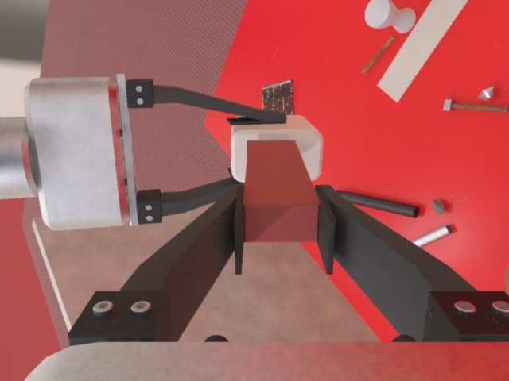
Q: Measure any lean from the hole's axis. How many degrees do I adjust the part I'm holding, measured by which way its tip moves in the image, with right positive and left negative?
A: -3°
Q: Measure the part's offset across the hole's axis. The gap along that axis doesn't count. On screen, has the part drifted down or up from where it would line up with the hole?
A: Up
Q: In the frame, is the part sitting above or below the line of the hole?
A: Above
